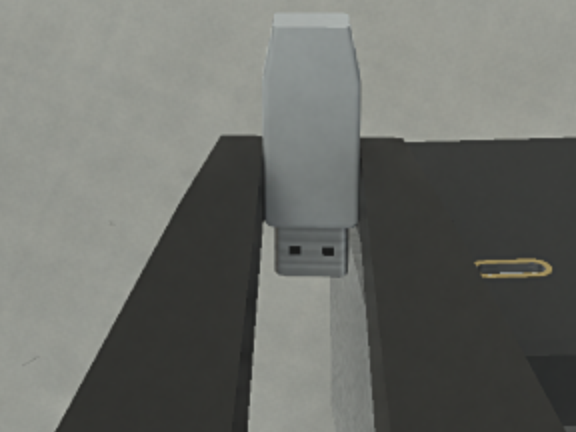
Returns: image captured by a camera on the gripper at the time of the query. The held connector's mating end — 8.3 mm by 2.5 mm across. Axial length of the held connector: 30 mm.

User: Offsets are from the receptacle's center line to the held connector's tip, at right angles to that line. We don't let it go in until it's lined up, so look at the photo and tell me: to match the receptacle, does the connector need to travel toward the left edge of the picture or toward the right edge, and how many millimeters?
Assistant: Toward the right edge, 23.1 mm
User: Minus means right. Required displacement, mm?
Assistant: -23.1 mm
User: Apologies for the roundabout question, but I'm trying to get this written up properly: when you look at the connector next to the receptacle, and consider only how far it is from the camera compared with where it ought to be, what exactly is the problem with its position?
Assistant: It's too close to the camera
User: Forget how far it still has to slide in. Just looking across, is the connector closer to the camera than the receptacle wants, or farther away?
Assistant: closer
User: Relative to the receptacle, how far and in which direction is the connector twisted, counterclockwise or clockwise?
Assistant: It's twisted 5° clockwise.
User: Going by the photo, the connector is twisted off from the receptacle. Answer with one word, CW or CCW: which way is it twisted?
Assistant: CW
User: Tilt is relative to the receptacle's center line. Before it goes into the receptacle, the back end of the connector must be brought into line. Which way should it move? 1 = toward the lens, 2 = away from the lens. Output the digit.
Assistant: 2
